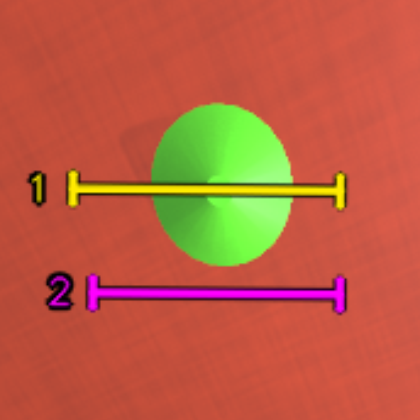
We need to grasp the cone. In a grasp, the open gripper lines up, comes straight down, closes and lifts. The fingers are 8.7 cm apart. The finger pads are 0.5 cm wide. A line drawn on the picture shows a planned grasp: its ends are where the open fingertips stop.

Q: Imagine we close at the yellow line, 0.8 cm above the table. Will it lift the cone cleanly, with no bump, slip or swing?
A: No
